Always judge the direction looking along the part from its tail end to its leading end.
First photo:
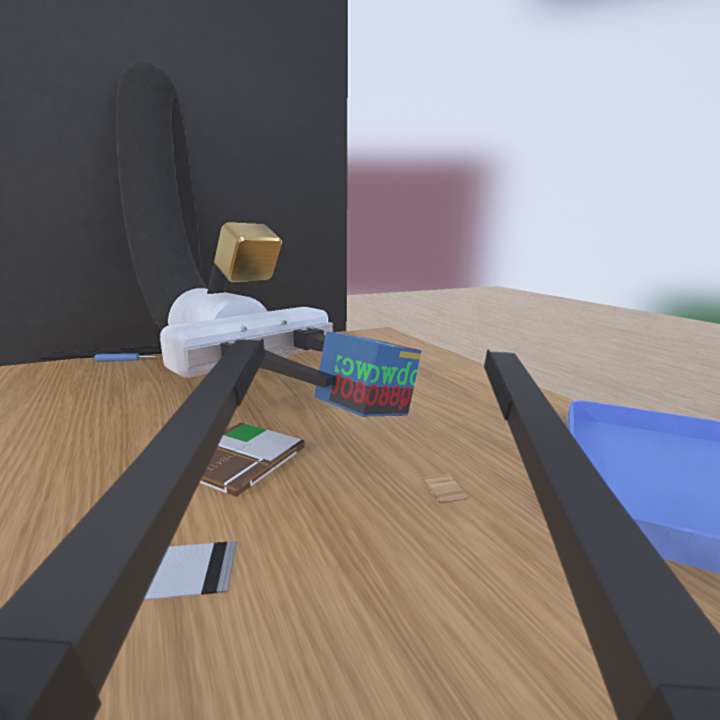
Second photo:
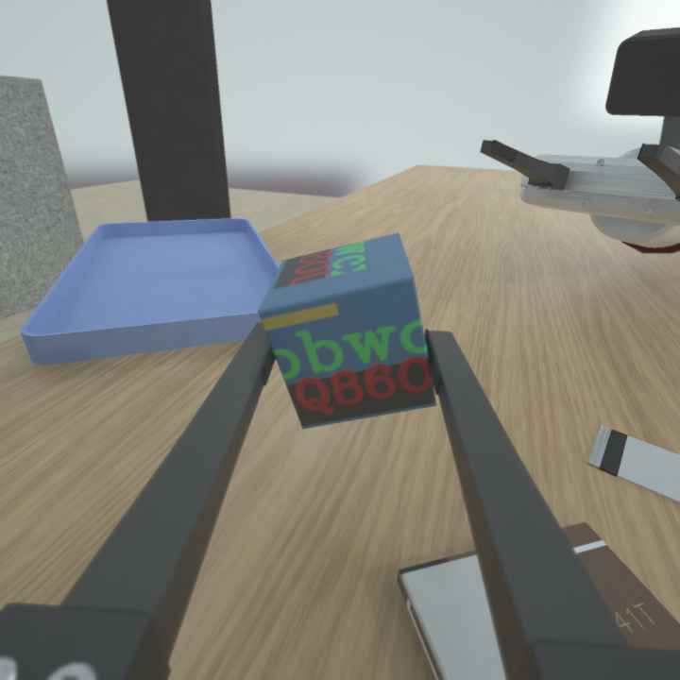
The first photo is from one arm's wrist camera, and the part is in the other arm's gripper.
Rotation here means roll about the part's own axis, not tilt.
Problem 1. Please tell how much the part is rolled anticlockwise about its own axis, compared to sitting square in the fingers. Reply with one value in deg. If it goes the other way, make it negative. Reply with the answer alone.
16
